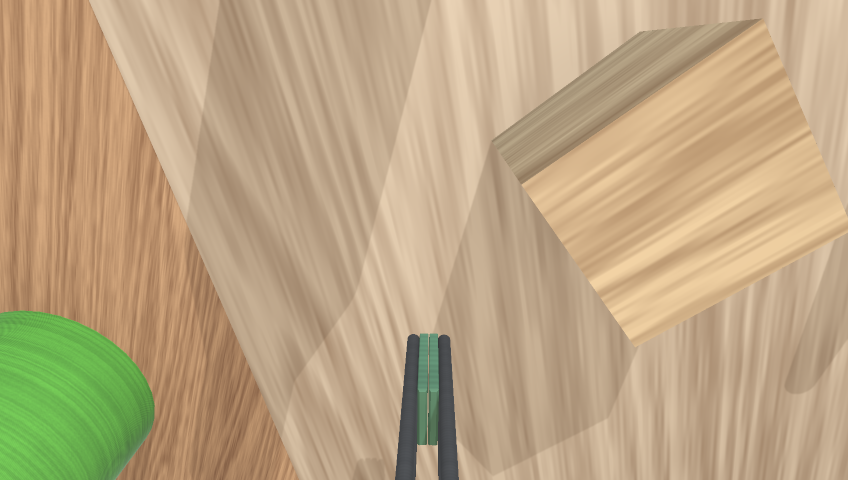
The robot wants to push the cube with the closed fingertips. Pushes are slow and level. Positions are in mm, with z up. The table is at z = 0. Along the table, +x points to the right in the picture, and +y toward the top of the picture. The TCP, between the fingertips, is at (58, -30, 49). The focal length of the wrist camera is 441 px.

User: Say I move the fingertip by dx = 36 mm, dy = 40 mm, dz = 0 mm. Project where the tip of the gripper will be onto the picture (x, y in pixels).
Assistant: (584, 221)

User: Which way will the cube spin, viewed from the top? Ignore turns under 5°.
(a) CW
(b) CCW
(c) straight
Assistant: a

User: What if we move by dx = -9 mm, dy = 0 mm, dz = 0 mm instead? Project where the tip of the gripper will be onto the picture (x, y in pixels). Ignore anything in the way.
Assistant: (394, 358)
